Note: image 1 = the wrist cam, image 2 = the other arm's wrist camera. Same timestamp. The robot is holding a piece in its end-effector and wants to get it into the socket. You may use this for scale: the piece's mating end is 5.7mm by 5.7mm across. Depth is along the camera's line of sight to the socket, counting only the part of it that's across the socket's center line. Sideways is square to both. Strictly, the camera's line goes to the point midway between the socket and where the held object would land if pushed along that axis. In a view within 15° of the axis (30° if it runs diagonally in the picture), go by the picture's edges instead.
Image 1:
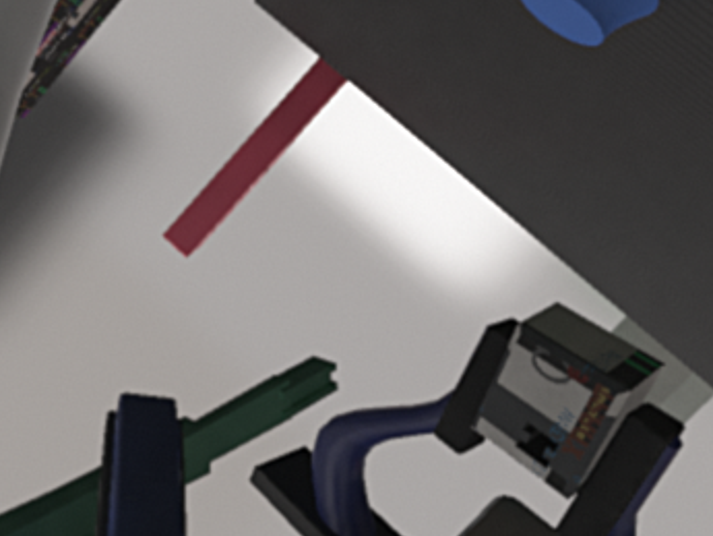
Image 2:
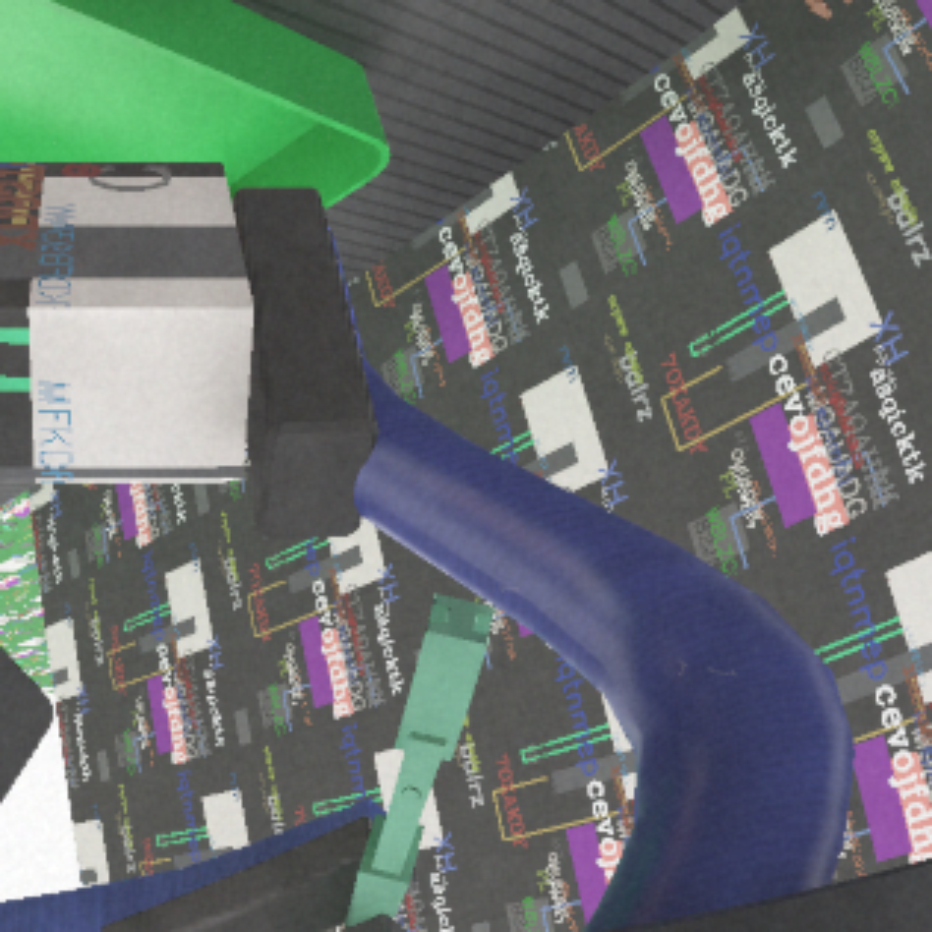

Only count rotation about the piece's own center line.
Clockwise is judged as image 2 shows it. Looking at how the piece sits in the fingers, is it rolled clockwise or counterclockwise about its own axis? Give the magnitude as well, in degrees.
22° clockwise
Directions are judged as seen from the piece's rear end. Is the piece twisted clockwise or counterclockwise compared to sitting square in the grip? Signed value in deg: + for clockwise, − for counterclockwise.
-22
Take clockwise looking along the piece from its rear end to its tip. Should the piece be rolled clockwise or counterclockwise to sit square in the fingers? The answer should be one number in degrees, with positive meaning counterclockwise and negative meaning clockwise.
-22
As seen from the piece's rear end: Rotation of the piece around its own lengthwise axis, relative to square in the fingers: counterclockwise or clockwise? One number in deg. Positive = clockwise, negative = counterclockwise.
-22
